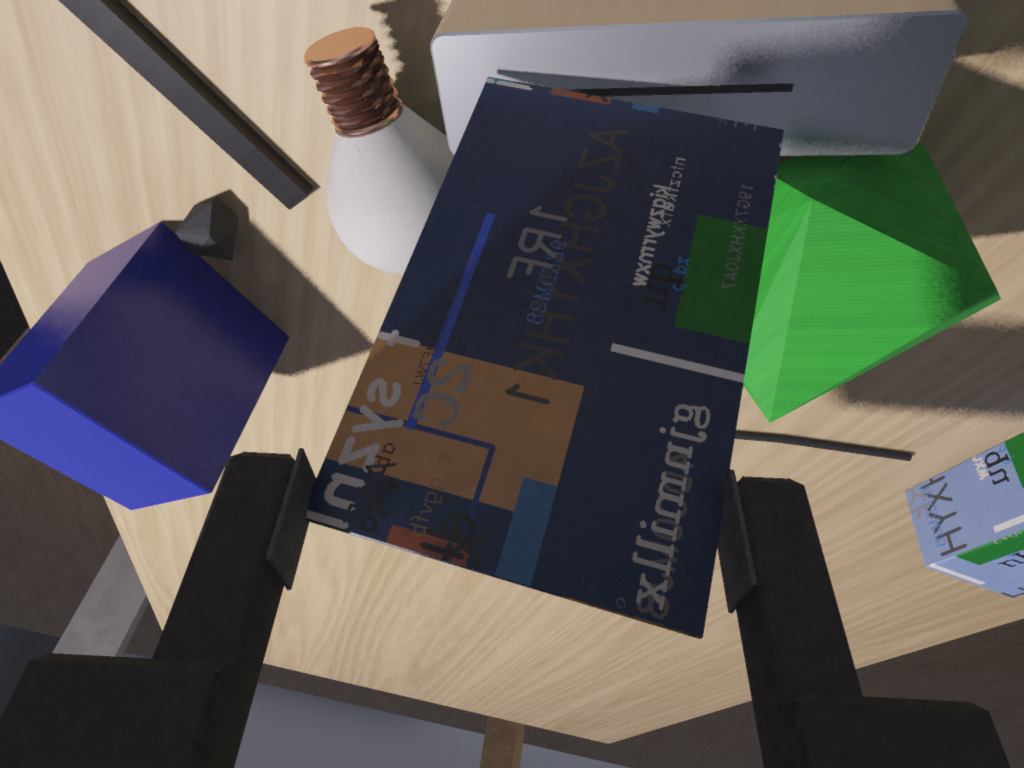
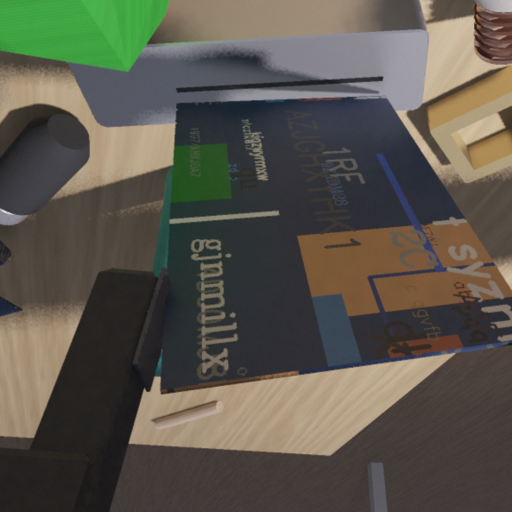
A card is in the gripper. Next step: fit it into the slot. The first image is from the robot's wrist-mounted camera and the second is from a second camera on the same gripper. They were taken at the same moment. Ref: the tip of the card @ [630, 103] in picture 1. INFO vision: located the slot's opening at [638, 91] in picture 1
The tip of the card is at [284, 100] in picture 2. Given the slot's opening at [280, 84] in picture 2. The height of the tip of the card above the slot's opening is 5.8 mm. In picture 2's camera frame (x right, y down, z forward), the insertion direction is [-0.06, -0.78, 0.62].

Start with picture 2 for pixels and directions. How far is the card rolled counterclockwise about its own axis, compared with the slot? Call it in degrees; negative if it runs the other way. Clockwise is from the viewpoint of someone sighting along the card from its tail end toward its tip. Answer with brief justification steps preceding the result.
Across its tip, its midline runs from [182, 104] to [380, 96]
Matched to the slot, that would run from [184, 115] to [380, 86]
So it's rolled about 7° clockwise
Answer: -7
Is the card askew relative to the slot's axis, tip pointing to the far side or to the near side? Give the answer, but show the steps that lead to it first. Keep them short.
Tip at [284, 100]
50 mm back along its center line: [319, 212]
If it were straight, that would be at [281, 259]
The difference has a component of 39.1 px to the near side
At about 3.09 px/mm, that's 39.1 / 3.09 = 12.7 mm
Its tail end leans asin(12.7 / 50) = 15° that way, so its tip points to the far side
Answer: far side
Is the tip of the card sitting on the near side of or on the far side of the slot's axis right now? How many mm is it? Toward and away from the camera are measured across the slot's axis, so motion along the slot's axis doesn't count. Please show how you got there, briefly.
Picture 2: tip at [284, 100], slot at [280, 84]
Picture 1: tip at [630, 103], slot at [638, 91]
Let g be the gap along the axis, d the offset away from picture 2's camera, and s the offset to the right in picture 2
s ≈ 1.3 mm
In picture 2 it looks 3.9 mm out along the axis: 0.61 g + 0.79 d - 0.01 s = 3.9
In picture 1 it looks 1.9 mm out along the axis: 0.44 g - 0.89 d - 0.13 s = 1.9
Solving: g = 5.7 mm, d = 0.5 mm
Answer: far side, 0.5 mm
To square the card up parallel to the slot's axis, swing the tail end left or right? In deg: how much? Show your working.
Tip at [284, 100]
50 mm back along its center line: [319, 212]
If it were straight, that would be at [281, 259]
The difference has a component of 34.5 px right
At about 5.13 px/mm, that's 34.5 / 5.13 = 6.7 mm
Its tail end leans asin(6.7 / 50) = 8° that way, so its tip points left
Answer: left, 8°
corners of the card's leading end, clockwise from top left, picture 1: [495, 76], [776, 127], [774, 131], [495, 81]
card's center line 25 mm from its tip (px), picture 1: [599, 210]
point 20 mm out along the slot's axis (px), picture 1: [635, 149]
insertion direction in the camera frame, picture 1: [0.15, -0.77, 0.62]
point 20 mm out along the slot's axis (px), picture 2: [278, 136]
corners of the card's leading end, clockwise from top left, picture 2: [182, 102], [380, 95], [379, 98], [182, 105]
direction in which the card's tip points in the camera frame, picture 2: [-0.22, -0.59, 0.78]
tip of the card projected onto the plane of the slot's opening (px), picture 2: [285, 86]
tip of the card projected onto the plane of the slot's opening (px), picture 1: [631, 88]
